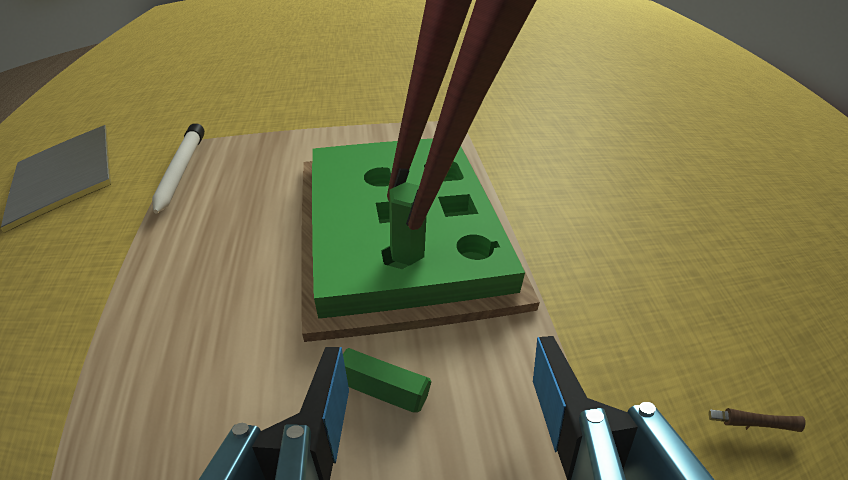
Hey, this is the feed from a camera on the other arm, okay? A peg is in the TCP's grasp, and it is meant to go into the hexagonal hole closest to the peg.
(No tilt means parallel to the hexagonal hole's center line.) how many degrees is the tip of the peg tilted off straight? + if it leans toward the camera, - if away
-2.3°
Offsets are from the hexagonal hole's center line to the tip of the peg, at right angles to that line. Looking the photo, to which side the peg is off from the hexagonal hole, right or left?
Right
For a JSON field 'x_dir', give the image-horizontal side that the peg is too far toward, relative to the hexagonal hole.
right
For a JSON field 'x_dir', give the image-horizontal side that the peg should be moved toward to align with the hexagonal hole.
left
